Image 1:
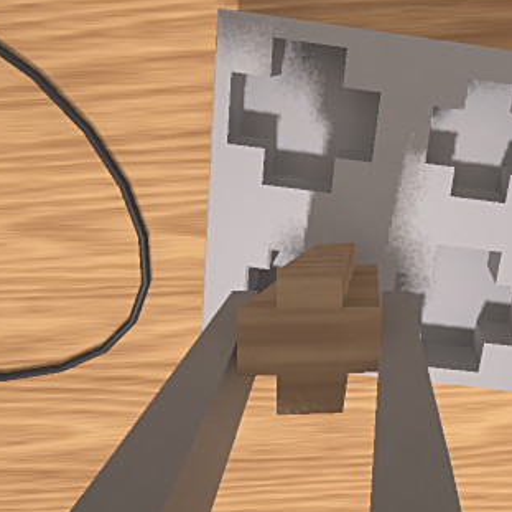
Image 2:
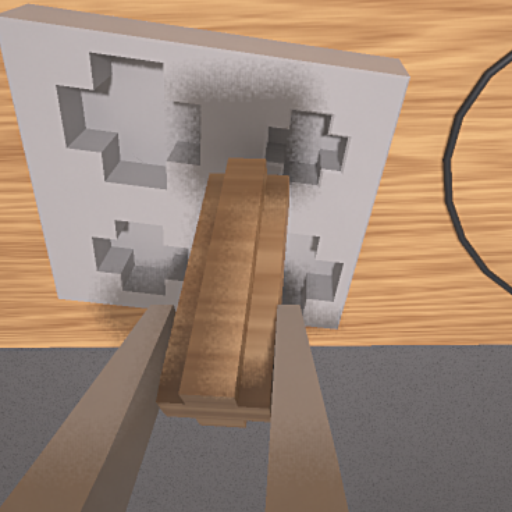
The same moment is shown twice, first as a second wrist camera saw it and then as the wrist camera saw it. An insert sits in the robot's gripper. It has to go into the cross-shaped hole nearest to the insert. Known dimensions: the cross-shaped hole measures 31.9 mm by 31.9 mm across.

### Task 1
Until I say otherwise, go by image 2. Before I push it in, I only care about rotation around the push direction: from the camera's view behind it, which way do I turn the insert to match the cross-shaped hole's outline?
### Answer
Clockwise
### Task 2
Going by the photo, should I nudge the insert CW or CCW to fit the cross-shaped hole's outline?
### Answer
Nudge it 8° CW.
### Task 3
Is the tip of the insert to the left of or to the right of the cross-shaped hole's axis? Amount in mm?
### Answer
20.1 mm left
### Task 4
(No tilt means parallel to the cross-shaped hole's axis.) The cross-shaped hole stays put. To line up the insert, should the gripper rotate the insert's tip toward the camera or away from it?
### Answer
Rotate the tip 17° away from the camera.
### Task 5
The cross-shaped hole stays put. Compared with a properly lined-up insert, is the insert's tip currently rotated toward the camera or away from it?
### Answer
The tip is rotated 17° toward the camera.
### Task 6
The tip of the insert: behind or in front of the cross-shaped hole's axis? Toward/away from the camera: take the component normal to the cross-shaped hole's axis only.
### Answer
behind
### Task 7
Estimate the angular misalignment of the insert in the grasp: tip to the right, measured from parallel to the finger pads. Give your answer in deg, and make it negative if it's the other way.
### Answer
3
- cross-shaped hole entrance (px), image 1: (287, 290)
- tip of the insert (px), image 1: (336, 284)
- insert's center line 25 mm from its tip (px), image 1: (331, 295)
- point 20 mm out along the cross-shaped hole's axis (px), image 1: (276, 315)
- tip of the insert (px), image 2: (250, 186)
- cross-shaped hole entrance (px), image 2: (305, 150)
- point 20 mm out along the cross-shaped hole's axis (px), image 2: (305, 175)
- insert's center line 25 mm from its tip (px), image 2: (242, 238)
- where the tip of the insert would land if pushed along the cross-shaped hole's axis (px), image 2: (254, 169)
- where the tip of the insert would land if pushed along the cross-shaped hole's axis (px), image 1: (340, 269)
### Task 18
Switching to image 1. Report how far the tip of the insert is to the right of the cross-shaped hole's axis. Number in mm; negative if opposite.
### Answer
17.1
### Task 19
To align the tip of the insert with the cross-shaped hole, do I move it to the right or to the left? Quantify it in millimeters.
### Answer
17.1 mm left
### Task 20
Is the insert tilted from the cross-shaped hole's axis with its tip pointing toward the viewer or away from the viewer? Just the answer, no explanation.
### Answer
away
